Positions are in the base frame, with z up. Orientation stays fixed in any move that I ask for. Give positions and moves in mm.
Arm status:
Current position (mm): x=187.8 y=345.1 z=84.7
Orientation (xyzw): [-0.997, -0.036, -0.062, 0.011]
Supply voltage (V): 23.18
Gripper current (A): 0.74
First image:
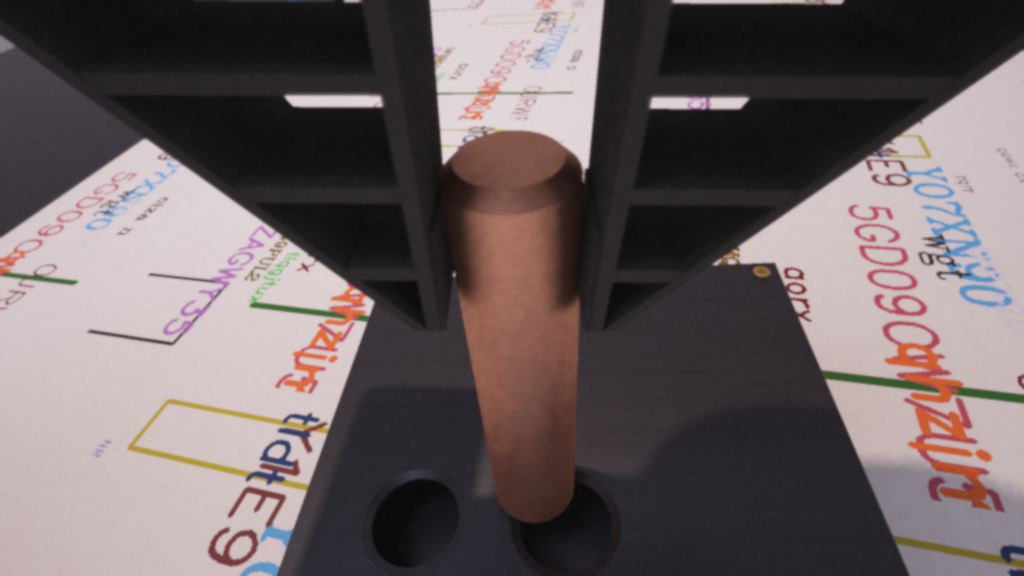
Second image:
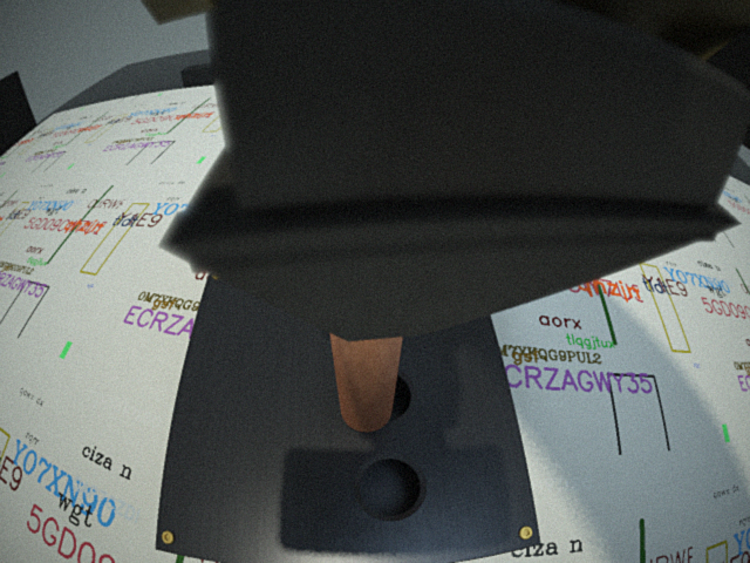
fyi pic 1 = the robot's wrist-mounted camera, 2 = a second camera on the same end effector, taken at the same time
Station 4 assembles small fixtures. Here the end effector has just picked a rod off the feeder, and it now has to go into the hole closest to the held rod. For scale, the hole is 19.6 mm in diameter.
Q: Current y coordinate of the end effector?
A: 345.1
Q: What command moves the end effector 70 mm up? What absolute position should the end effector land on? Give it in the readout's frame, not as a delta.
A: x=187.8 y=345.1 z=154.7
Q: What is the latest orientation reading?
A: [-0.997, -0.036, -0.062, 0.011]
